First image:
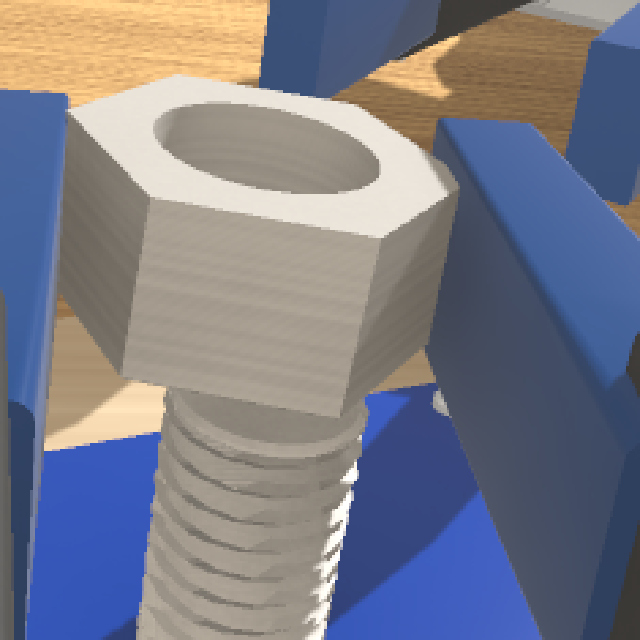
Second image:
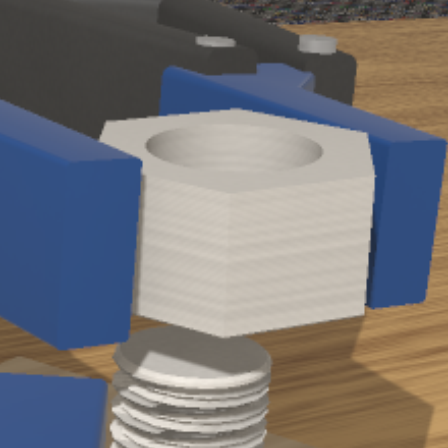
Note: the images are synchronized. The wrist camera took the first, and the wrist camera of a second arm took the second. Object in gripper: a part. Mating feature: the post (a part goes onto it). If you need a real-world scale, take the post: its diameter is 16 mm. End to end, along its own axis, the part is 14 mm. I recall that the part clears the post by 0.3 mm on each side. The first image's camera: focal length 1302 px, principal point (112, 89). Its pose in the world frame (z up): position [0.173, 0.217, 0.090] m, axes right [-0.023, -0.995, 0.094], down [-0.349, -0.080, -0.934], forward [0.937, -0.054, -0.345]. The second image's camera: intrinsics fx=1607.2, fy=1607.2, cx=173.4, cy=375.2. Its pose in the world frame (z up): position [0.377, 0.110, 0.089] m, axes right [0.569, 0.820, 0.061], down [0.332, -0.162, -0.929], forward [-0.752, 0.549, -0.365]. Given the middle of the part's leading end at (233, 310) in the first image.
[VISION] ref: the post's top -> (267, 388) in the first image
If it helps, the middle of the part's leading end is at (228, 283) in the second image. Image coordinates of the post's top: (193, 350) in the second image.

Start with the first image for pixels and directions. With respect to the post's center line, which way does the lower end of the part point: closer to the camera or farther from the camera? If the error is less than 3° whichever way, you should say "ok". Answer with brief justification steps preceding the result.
Lower end at (233, 310)
10 mm back along its center line: (257, 190)
If it were straight, that would be at (250, 190)
The difference has a component of 1.2 px farther from the camera
At about 5.52 px/mm, that's 1.2 / 5.52 = 0.2 mm
Its back end leans asin(0.2 / 10) = 1° that way, so its lower end points closer to the camera
So: ok

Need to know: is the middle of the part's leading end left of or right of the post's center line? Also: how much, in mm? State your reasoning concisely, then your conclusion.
Lower end at (233, 310), post at (267, 388)
Gap along the axis ≈ 6.5 mm
Pushed straight on, it lands at (223, 383)
Its miss has a component of 44.8 px left
Scale that way ≈ 12.96 px/mm
Offset = 44.8 / 12.96 = 3.5 mm
So: 3.5 mm left
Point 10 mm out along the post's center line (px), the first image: (285, 273)
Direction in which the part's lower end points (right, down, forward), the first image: [-0.14, 0.93, 0.33]
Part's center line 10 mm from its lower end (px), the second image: (232, 184)
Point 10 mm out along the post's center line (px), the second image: (200, 253)
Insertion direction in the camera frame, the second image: [-0.06, 0.93, 0.36]
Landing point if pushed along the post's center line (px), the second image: (223, 346)
